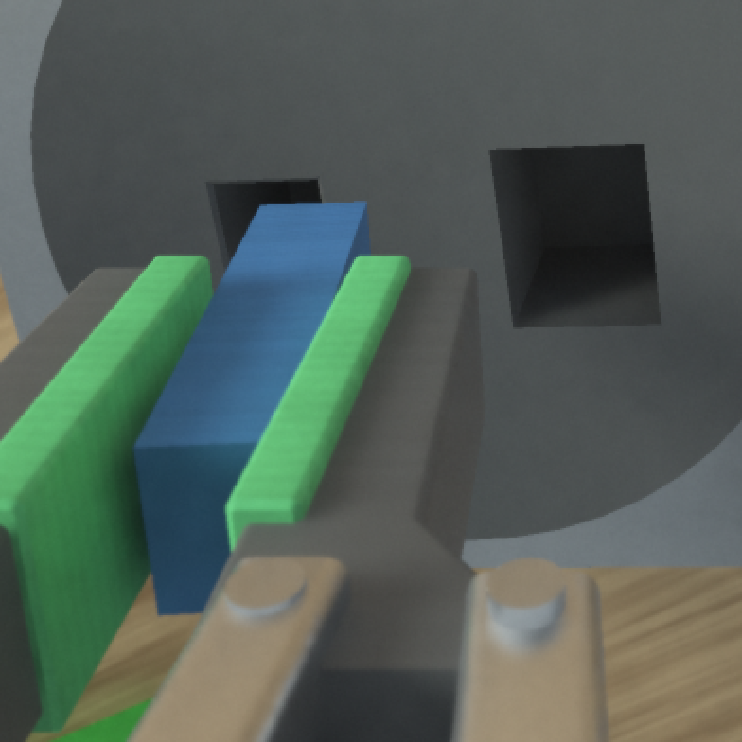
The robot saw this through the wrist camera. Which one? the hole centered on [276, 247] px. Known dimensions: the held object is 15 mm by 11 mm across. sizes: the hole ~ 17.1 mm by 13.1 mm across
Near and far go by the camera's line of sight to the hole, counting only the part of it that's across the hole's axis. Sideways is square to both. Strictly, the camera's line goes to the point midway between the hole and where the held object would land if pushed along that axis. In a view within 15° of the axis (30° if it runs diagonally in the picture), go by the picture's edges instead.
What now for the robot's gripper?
Swing the held object's back end 6° left and 8° farther from the camera, pivoting on its tip. Twist it 4° counterclockwise, as seen from its back end. Move the held object 5.3 mm left and 13.6 mm farther from the camera. Then slide it straight in.

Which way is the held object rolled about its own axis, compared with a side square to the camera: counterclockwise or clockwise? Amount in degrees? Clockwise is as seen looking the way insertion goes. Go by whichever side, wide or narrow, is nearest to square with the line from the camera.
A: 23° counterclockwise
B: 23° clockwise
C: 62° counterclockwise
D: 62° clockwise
A
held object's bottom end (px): (319, 268)
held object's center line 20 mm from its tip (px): (284, 359)
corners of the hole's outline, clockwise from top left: (211, 185), (316, 182), (339, 307), (237, 310)
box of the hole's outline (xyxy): [211, 182, 339, 310]
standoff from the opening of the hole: 18.6 mm
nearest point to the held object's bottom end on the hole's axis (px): (215, 325)
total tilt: 10°
